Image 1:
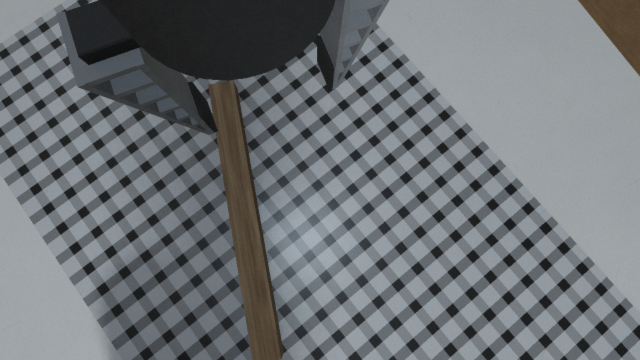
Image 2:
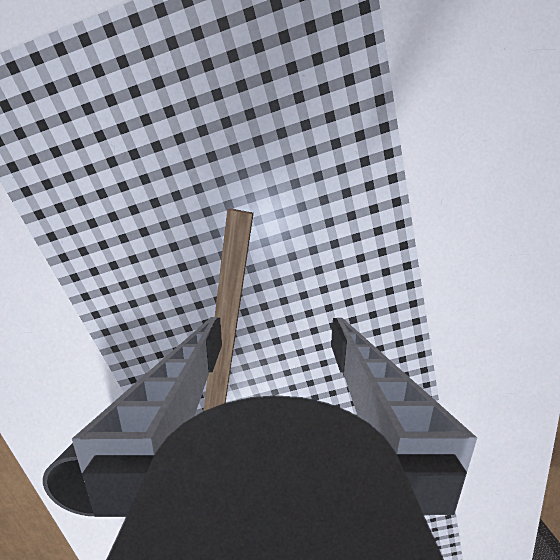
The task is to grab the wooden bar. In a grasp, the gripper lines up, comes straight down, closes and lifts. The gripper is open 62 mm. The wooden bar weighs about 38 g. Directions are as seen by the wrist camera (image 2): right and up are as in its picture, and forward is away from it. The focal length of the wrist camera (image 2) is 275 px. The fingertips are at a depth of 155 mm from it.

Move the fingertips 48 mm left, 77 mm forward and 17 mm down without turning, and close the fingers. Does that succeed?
No
